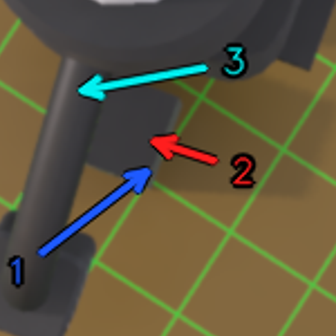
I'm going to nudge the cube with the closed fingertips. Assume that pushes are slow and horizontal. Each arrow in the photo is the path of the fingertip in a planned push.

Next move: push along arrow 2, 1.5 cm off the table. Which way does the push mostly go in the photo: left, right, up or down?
left

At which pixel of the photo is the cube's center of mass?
(121, 128)

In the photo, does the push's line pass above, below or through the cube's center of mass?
Through it

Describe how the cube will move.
It slides along with almost no turn.
